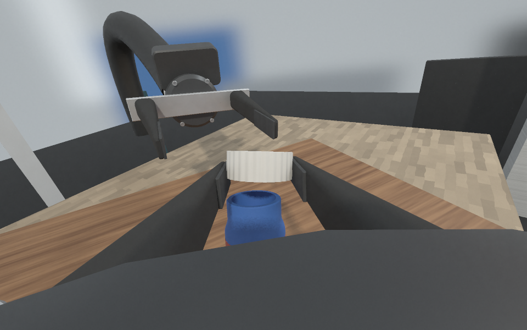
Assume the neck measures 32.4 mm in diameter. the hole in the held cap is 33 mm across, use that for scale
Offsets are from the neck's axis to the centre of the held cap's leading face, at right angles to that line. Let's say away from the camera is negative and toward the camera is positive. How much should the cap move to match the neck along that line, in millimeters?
-4.3 mm
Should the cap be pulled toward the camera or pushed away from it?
pushed
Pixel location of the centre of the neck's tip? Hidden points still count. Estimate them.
(253, 197)
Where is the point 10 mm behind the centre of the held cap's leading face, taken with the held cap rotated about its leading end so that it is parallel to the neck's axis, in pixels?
(258, 160)
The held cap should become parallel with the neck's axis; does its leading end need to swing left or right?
Right
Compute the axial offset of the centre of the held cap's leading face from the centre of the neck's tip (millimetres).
13.1 mm
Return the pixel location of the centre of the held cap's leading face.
(259, 177)
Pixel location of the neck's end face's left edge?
(227, 199)
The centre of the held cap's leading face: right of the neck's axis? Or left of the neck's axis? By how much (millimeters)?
Right, 3.8 mm
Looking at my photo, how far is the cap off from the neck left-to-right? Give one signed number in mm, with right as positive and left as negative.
+3.8 mm
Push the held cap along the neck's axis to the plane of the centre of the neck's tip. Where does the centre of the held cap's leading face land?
(260, 199)
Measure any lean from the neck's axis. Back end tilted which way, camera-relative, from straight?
Away from the camera.
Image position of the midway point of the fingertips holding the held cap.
(259, 169)
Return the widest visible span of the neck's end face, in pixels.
53 px
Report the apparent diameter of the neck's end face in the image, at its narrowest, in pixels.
17 px
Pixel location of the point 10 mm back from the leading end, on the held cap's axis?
(259, 160)
